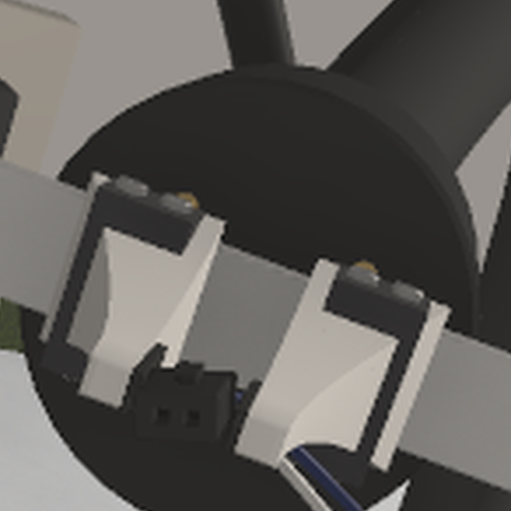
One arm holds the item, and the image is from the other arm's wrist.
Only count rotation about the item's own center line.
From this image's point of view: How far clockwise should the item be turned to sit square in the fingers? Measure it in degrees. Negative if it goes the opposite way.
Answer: 18
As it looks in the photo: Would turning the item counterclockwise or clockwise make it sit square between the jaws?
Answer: Clockwise
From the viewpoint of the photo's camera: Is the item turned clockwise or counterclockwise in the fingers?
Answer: Counterclockwise
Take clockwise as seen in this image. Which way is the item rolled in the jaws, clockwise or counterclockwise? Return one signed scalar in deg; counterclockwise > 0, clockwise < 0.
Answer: 18
